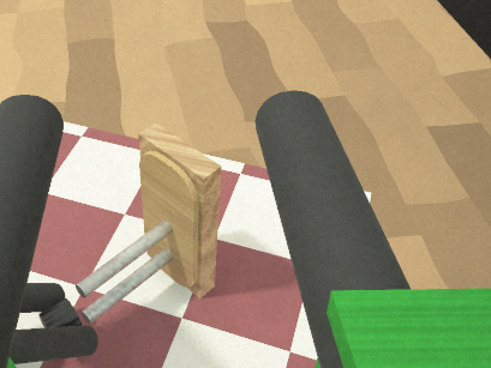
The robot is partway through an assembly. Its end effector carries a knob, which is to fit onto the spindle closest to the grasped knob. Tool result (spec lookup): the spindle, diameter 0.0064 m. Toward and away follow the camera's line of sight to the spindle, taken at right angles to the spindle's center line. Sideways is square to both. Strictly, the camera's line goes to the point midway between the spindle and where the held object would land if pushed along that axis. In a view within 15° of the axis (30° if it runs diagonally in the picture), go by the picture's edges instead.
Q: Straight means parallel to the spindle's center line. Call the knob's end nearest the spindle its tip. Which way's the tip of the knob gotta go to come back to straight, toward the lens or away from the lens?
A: Away

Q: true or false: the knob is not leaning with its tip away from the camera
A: true

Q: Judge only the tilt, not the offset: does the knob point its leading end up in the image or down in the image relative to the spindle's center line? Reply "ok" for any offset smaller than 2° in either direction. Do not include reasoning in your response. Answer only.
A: down

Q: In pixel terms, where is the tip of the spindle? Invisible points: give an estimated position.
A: (85, 318)

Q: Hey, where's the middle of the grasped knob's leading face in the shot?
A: (74, 313)

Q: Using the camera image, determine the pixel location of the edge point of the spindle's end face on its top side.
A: (81, 311)

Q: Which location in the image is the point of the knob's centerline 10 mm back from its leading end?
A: (53, 325)

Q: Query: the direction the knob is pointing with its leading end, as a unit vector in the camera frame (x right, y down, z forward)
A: [0.83, -0.43, 0.35]

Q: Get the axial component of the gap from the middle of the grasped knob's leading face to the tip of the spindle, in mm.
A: 3 mm

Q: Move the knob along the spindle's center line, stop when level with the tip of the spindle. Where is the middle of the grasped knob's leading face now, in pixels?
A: (79, 309)
